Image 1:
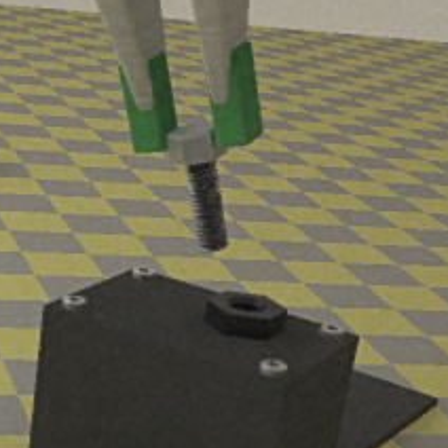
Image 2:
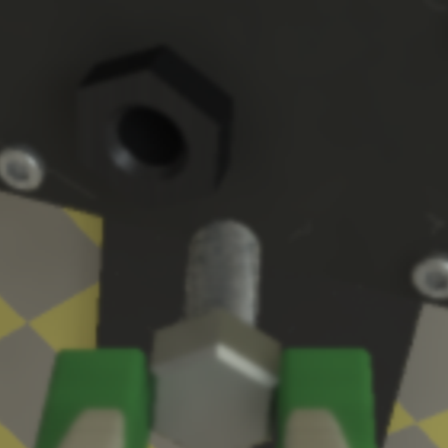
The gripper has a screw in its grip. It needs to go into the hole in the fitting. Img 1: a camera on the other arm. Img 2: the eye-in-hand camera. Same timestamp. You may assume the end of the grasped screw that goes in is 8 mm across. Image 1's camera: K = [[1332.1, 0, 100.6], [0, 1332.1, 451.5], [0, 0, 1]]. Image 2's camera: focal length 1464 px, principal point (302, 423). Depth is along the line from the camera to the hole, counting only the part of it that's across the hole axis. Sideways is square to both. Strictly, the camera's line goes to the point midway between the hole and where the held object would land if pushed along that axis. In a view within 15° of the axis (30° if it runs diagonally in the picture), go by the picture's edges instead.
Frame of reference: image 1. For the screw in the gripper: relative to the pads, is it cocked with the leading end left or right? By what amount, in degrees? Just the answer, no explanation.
0 deg
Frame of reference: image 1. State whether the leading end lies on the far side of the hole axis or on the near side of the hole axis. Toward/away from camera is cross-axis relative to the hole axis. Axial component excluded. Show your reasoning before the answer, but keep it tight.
Image 1: leading end at (213, 247), hole at (247, 304)
Image 2: leading end at (224, 249), hole at (145, 143)
Let g be the gap along the axis, d the offset away from image 1's camera, and s the offset to the right in image 1
s ≈ -10.6 mm
In image 1 it looks 12.6 mm out along the axis: 0.95 g + 0.32 d + 0.01 s = 12.6
In image 2 it looks 13.8 mm across the axis (right is positive): 0.75 d - 0.66 s = 13.8
Solving: g = 10.3 mm, d = 9.1 mm
Answer: Far side
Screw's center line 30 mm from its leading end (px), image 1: (194, 129)
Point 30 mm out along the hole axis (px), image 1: (268, 185)
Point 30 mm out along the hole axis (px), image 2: (45, 302)
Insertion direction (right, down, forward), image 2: [0.27, -0.68, 0.68]
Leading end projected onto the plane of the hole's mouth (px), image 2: (251, 197)
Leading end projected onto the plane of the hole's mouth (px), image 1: (207, 286)
